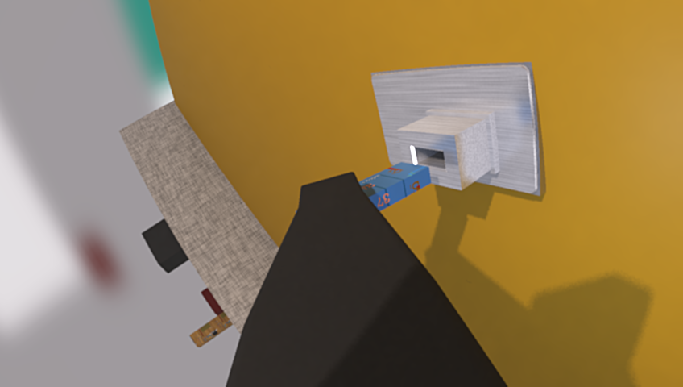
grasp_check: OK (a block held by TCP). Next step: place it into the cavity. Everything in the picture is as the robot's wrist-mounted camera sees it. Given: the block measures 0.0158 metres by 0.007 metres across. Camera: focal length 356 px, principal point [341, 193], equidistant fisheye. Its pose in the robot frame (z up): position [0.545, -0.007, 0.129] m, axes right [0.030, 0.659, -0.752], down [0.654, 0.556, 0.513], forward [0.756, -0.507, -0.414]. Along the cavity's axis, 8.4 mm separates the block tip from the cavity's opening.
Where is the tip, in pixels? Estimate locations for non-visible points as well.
[416, 171]

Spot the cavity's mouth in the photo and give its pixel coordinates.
[428, 158]

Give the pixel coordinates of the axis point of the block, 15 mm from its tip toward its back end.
[390, 185]

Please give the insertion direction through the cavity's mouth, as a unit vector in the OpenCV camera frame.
[0.79, -0.41, 0.46]

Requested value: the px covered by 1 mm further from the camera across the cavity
1.6

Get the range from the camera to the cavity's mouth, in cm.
15.2 cm

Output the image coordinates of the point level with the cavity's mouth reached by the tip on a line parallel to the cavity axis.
[429, 164]

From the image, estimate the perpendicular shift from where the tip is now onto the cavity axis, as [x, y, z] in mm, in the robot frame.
[-2.2, -1.5, -0.3]

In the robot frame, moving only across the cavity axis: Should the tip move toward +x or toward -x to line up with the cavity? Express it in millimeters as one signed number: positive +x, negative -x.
-2.2

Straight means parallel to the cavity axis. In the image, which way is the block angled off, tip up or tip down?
Tip down

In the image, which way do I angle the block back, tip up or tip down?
Tip up

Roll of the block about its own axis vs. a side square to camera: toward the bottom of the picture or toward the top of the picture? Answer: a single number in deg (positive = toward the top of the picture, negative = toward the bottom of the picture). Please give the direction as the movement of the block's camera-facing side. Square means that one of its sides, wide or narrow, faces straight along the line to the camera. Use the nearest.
-26.3

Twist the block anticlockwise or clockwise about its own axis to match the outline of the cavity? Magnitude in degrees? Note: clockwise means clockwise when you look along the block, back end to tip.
0.8° clockwise

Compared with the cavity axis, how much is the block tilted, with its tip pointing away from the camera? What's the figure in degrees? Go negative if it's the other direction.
1.1

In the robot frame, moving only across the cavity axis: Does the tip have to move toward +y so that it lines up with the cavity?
no

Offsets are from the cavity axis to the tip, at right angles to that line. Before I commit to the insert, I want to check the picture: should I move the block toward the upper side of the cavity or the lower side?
Move it toward the upper side in the picture.

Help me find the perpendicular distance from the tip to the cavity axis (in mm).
2.6
